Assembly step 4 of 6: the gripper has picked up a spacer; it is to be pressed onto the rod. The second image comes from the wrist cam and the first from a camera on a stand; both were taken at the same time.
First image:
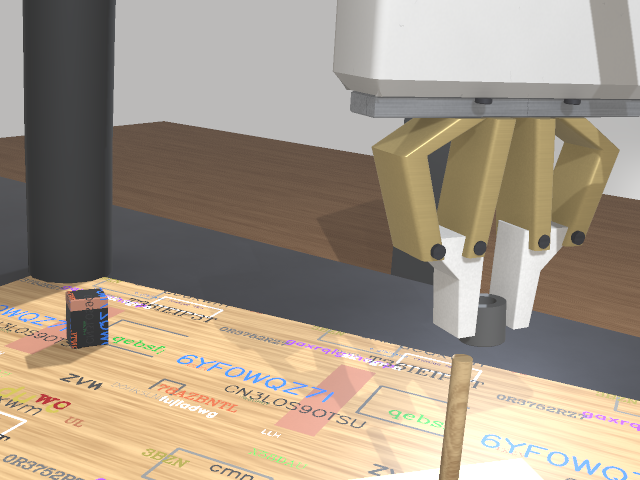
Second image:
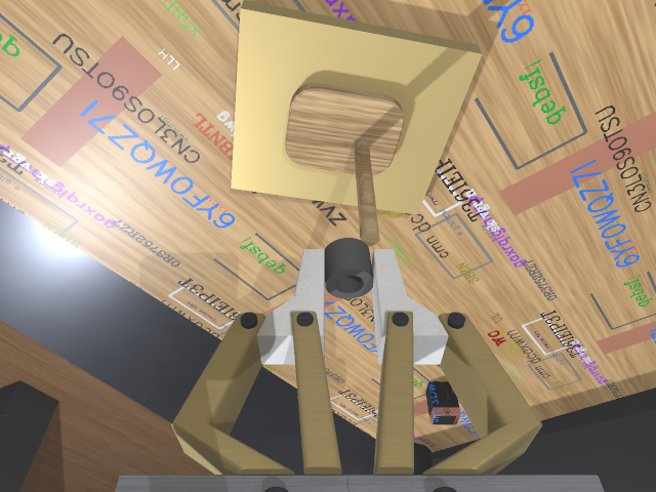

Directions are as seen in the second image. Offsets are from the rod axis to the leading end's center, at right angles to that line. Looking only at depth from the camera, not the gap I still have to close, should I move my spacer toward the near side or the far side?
Toward the near side.

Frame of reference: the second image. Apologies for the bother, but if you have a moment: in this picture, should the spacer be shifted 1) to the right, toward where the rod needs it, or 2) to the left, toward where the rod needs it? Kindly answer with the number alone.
1

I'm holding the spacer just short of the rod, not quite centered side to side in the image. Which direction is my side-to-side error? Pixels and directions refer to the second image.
Leftward.

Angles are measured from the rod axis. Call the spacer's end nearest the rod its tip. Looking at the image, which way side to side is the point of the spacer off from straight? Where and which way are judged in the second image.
Left

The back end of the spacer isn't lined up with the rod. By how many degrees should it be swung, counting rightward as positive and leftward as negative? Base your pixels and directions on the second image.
-3°

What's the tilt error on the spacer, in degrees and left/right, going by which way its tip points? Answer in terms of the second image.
3° left

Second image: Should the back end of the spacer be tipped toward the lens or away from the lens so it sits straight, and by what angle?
Toward the lens, 5°
